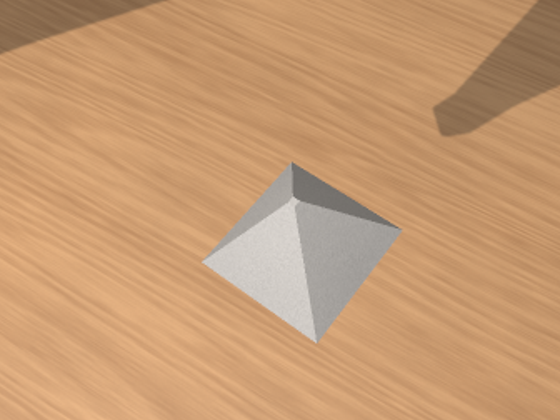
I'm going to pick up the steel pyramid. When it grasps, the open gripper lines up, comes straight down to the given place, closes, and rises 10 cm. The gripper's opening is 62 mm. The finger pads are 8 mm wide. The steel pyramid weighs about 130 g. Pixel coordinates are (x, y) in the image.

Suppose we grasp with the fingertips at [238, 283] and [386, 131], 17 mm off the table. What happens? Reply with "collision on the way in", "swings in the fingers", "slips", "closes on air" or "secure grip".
slips
